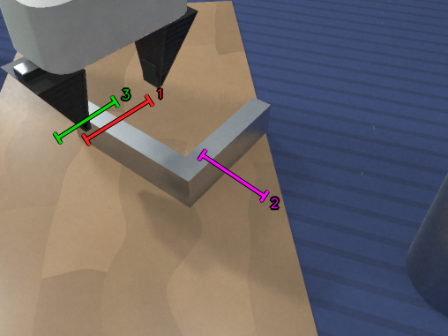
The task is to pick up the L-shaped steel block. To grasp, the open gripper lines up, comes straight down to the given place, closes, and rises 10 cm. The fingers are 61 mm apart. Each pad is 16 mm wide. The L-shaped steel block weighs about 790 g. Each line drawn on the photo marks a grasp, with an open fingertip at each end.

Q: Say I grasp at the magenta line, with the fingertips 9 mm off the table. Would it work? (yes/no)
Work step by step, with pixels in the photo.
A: Open fingertips: (202, 154) and (264, 196)
Way in: clear.
The fingers overlap it by 20 mm from their tips.
Width at the pads: 16 mm
Once gripped, the pads press on it head-on.
Weight: about 790 g
Center of mass: (174, 147), 34 mm horizontally from the middle of where it's gripped
The pads can hold that.
Answer: yes
